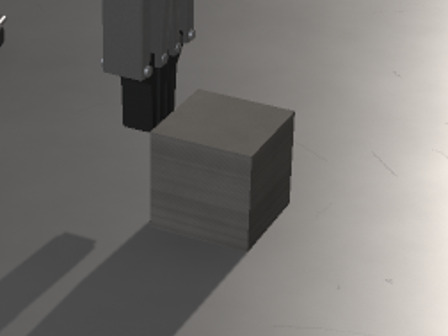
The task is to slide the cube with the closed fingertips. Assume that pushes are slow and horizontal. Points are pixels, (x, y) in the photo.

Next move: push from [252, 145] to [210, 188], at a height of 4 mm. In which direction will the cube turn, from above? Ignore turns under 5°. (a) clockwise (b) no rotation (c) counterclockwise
c
